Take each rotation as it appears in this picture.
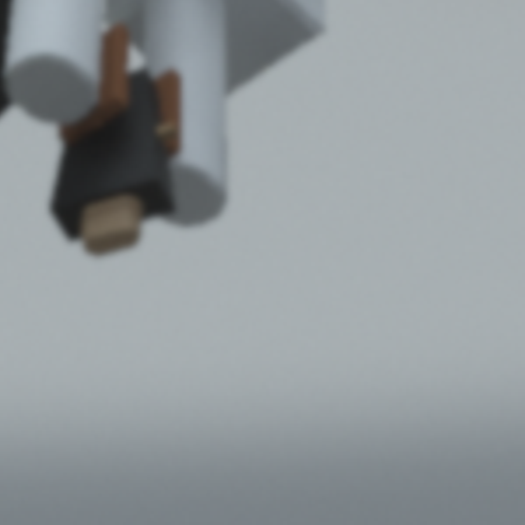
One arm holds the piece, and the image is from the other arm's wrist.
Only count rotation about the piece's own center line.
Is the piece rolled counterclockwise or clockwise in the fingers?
clockwise
